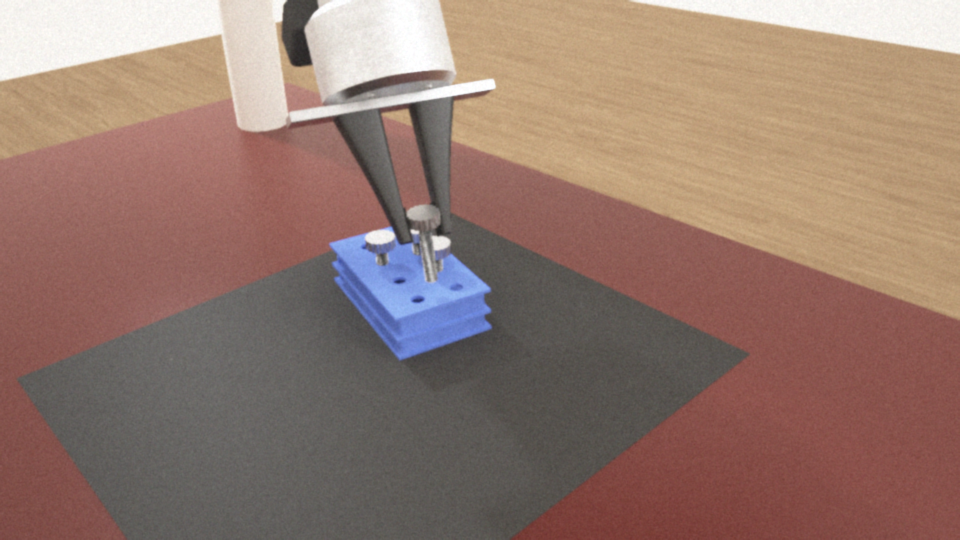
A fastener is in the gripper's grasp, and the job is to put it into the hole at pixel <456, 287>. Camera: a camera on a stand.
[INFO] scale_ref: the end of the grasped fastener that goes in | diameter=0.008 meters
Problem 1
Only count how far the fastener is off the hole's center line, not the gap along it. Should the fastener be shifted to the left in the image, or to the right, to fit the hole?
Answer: It should be shifted to the right.
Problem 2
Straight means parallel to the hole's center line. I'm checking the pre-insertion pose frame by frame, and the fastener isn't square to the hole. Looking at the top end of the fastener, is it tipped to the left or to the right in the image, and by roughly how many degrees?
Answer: To the left, about 3°
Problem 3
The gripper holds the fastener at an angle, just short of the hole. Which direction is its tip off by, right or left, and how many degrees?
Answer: Right, 3 degrees
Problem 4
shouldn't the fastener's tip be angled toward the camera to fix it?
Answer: yes
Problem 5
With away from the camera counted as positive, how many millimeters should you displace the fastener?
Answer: 4.3 mm
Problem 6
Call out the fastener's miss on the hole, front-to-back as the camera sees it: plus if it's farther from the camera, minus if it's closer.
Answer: -4.3 mm
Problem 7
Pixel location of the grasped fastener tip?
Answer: (431, 279)
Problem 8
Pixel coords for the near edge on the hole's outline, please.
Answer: (456, 290)
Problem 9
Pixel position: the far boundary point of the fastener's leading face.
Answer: (431, 276)
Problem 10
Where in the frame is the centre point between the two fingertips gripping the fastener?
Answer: (425, 239)
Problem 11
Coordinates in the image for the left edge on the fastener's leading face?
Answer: (425, 280)
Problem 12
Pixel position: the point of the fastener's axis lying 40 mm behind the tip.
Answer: (423, 221)
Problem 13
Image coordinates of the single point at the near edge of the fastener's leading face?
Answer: (431, 283)
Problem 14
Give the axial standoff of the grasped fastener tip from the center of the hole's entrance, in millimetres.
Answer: 8.8 mm
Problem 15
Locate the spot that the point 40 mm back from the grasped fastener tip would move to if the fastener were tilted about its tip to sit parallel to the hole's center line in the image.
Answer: (427, 220)
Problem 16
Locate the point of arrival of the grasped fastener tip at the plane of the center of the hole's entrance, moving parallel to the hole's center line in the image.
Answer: (432, 292)
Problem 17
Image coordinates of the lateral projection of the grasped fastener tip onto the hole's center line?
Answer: (455, 274)
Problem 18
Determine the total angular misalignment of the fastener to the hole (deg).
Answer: 4°
